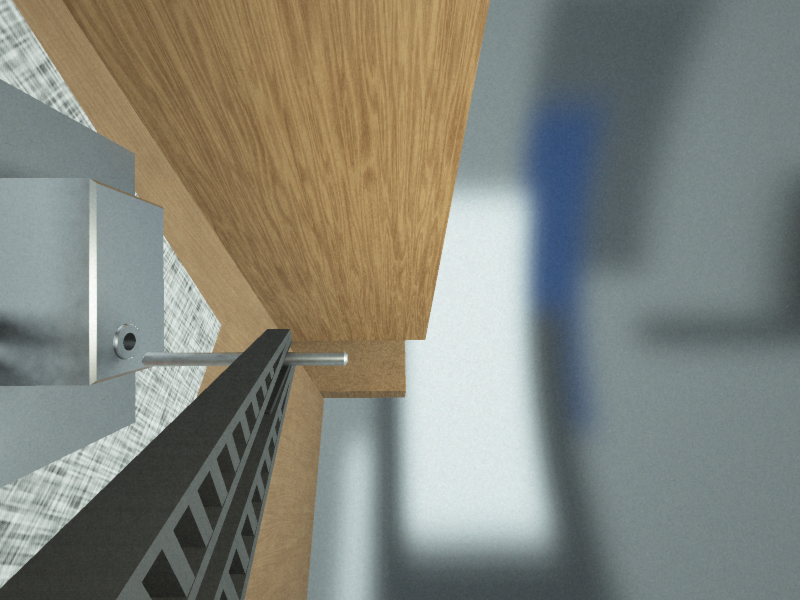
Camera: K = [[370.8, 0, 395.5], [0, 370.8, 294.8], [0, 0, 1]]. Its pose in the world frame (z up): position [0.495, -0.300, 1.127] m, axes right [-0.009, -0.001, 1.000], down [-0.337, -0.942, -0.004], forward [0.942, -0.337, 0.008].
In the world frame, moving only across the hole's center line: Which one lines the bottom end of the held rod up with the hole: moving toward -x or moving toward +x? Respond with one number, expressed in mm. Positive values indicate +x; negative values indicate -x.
5.7
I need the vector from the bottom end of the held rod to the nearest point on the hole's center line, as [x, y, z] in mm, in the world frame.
[5.7, 4.2, 0.0]
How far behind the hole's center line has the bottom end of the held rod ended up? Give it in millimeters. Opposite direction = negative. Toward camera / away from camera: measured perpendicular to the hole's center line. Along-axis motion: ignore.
-3.0
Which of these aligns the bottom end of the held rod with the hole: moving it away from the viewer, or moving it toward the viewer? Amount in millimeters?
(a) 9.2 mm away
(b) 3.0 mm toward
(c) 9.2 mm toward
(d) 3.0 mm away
d
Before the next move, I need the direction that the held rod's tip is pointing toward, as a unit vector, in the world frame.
[0.00, 0.00, -1.00]
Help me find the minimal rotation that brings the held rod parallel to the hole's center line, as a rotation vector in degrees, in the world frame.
[0, 0, 0]
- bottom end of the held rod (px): (145, 359)
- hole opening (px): (129, 341)
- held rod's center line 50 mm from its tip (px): (287, 358)
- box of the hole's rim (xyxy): [123, 332, 135, 350]
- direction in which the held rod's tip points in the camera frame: [-1.00, 0.00, -0.01]
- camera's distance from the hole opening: 16.7 cm
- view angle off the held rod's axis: 57°
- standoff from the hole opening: 8.2 mm
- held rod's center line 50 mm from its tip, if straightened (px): (287, 358)
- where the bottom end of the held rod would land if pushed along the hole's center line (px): (121, 359)
